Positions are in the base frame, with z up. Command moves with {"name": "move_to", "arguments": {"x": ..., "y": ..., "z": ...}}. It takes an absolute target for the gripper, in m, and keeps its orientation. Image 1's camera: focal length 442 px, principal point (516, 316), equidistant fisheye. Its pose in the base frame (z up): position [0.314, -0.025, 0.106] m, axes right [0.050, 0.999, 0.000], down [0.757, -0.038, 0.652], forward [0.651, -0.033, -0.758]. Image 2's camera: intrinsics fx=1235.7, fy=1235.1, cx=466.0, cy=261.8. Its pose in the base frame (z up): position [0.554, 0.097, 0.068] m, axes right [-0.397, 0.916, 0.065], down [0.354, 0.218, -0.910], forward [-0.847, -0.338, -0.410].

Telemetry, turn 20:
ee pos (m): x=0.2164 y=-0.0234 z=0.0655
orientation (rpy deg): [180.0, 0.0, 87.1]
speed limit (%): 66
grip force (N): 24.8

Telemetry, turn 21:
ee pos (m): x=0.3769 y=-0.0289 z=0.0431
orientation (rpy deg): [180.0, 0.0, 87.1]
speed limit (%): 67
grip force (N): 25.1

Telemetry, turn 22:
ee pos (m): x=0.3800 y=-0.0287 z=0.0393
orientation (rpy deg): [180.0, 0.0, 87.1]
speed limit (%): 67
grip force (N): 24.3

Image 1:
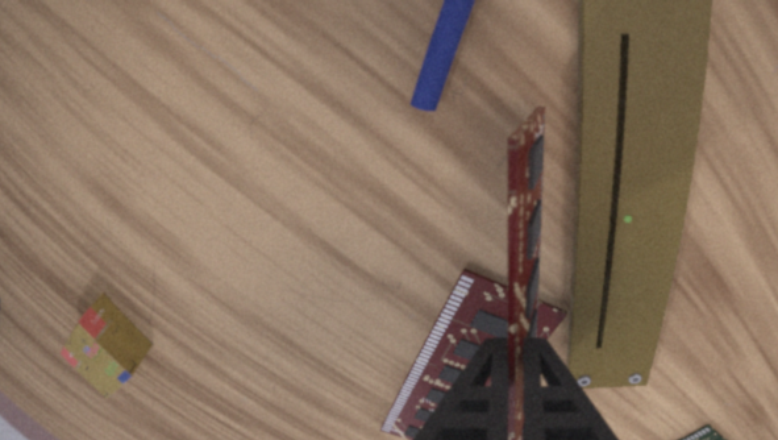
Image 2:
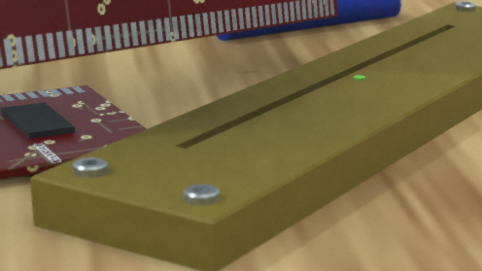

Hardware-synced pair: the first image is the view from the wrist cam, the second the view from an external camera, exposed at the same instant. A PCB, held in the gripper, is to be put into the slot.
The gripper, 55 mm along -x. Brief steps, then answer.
Now at x=0.3800 y=-0.0287 z=0.0393
Move by x=-0.0550 y=0.0000 z=0.0000
x: 0.3800 - 0.0550 = 0.3250
y: -0.0287 + 0.0000 = -0.0287
z: 0.0393 + 0.0000 = 0.0393
Final answer: {"name": "move_to", "arguments": {"x": 0.3250, "y": -0.0287, "z": 0.0393}}

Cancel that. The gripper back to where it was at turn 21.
{"name": "move_to", "arguments": {"x": 0.3769, "y": -0.0289, "z": 0.0431}}

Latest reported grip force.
24.3 N

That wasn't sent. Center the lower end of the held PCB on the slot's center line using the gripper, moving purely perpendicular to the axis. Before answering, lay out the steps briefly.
Now at x=0.3800 y=-0.0287 z=0.0393
Move by x=-0.0160 y=0.0204 z=0.0000
x: 0.3800 - 0.0160 = 0.3640
y: -0.0287 + 0.0204 = -0.0083
z: 0.0393 + 0.0000 = 0.0393
Final answer: {"name": "move_to", "arguments": {"x": 0.3640, "y": -0.0083, "z": 0.0393}}
